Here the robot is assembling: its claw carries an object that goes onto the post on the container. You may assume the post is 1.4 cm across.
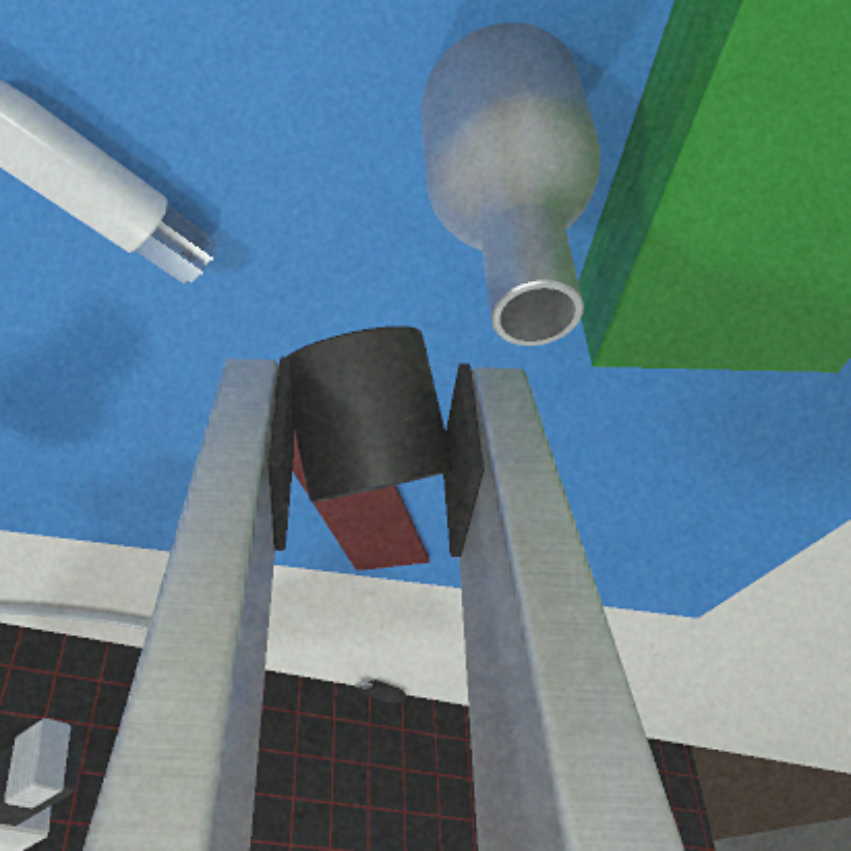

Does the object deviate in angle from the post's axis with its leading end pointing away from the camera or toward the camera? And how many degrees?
Toward, 33°

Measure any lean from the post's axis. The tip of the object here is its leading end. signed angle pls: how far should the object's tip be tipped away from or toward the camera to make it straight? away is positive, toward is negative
+33°

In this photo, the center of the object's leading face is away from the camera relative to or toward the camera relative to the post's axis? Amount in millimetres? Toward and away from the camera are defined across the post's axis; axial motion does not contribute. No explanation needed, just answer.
Toward, 14.4 mm

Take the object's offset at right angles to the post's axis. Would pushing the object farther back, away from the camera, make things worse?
No

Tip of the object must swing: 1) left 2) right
2

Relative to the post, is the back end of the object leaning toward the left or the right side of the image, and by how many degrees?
Toward the right side, 8 degrees
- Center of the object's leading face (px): x=351, y=348
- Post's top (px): x=537, y=315
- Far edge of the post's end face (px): x=535, y=346
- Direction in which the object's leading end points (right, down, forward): [-0.21, -0.97, 0.09]
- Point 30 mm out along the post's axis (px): x=566, y=476
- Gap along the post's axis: 16.6 mm
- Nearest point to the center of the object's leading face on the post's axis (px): x=552, y=398
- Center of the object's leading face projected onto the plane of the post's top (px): x=353, y=265
